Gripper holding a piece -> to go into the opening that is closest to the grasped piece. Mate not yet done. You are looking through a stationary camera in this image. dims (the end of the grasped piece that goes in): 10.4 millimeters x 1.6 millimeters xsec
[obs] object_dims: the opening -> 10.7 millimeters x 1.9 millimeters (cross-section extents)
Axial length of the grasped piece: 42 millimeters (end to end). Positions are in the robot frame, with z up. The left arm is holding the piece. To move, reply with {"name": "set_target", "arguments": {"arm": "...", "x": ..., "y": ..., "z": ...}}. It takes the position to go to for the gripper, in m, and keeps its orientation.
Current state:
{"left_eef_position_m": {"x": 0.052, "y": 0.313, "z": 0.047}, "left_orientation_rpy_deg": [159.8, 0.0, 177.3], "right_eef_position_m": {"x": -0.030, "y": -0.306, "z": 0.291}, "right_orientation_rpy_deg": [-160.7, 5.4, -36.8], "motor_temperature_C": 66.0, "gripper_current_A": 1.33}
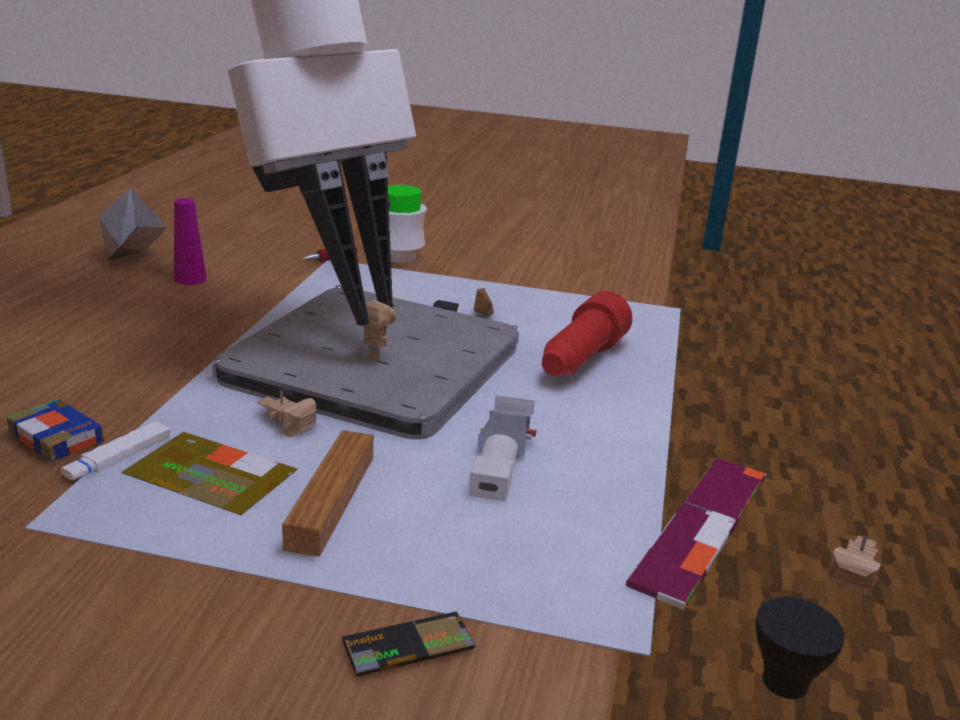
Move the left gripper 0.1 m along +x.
{"name": "set_target", "arguments": {"arm": "left", "x": 0.152, "y": 0.313, "z": 0.047}}
